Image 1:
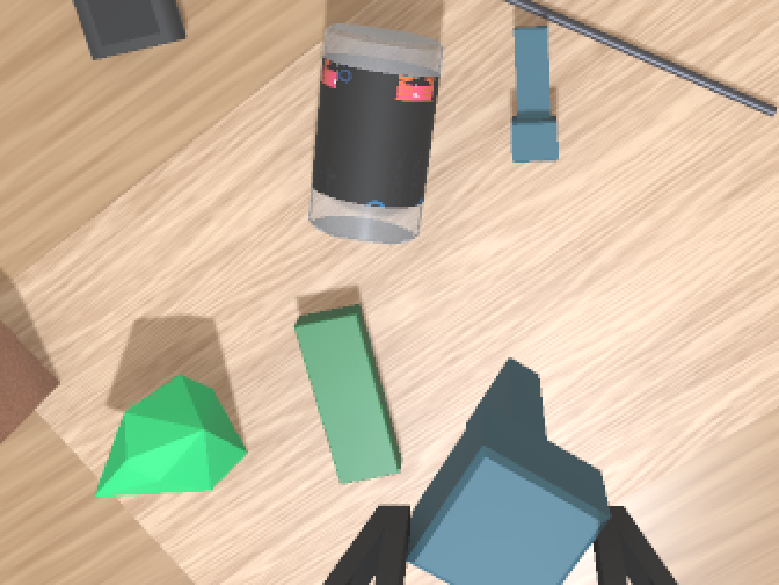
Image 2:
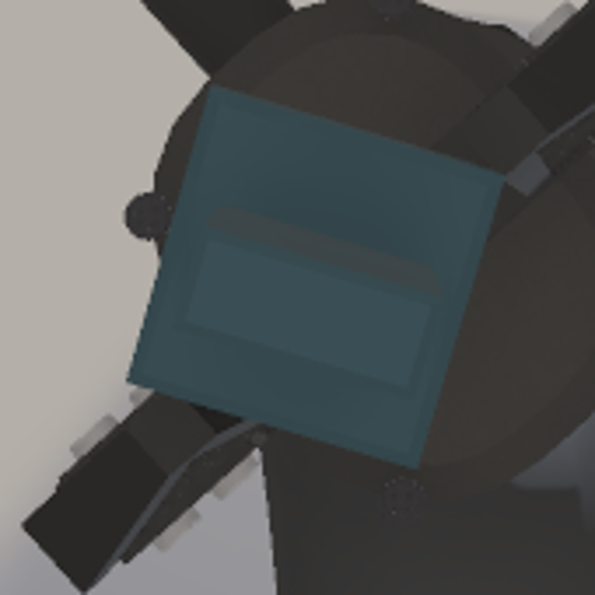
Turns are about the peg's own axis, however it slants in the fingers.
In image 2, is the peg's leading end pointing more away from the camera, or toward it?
toward
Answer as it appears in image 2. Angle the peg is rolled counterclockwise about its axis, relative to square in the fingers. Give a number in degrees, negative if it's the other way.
32
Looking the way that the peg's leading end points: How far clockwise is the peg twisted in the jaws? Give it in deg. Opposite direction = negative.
32
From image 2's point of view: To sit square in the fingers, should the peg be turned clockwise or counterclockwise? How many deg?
32 degrees clockwise
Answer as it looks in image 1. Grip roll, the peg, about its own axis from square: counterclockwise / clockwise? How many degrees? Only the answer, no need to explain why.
32 degrees clockwise
